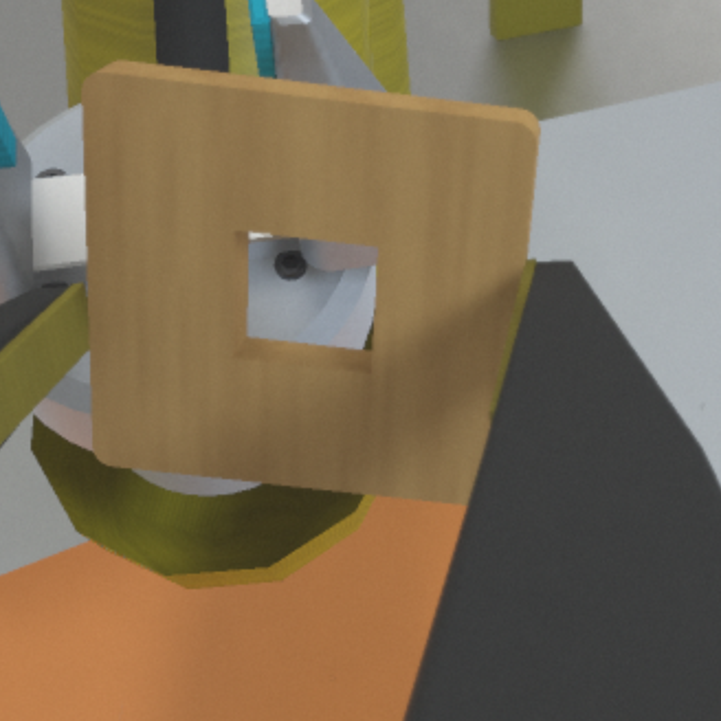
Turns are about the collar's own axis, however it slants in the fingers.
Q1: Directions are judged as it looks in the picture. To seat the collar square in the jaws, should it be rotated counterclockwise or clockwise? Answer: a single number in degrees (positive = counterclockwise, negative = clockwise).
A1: 10.6
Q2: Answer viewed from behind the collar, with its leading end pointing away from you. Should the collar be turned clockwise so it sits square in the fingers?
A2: no
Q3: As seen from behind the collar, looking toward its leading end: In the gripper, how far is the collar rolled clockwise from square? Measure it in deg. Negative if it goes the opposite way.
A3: 10.6
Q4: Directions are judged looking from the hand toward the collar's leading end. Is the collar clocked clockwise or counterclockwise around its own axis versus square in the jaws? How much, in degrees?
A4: 10.6° clockwise
